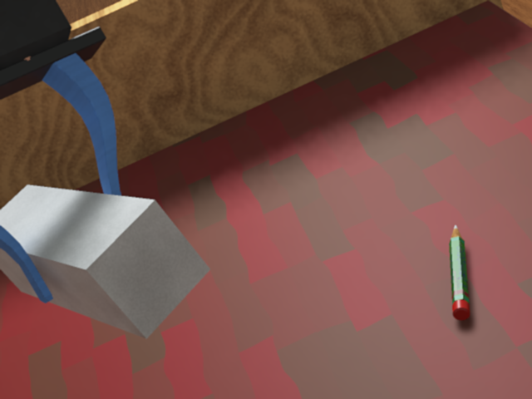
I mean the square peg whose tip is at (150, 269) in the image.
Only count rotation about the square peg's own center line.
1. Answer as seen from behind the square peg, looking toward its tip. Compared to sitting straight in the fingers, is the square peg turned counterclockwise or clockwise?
Clockwise

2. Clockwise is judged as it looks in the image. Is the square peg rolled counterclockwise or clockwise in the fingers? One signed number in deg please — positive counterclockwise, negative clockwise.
16

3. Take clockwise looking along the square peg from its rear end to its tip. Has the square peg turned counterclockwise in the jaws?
No
